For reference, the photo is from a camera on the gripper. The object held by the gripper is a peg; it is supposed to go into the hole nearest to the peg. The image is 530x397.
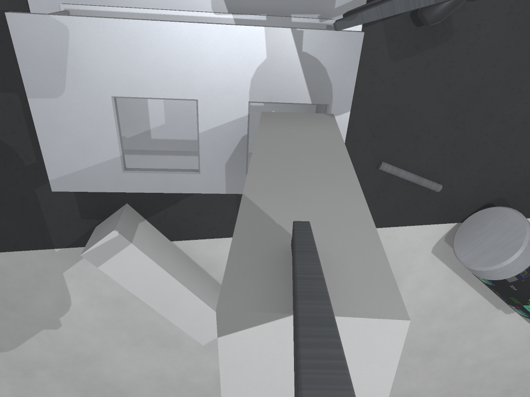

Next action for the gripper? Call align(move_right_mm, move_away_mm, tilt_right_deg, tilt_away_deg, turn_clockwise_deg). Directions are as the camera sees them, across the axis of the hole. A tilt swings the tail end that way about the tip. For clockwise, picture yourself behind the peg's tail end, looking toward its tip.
align(-4.2, -2.0, 6, 4, 2)

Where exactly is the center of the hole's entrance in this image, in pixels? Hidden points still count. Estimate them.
(285, 141)

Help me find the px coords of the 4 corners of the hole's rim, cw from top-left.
(250, 103), (327, 106), (317, 175), (247, 173)

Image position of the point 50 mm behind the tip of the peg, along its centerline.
(297, 185)

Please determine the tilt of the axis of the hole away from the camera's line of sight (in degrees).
23.2°

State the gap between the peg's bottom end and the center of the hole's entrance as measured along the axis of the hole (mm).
7.3 mm

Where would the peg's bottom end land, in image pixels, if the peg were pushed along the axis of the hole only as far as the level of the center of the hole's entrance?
(293, 141)

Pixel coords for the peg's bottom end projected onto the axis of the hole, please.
(287, 146)

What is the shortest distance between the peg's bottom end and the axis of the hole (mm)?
4.6 mm

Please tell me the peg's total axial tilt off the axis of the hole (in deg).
7.7°
